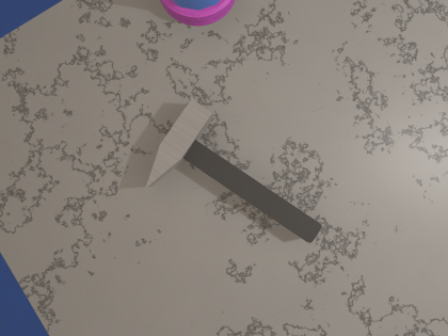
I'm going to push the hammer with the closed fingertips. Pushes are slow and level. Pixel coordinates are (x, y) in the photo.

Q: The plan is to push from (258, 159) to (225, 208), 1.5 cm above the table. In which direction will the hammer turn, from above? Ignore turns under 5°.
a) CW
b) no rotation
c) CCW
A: a
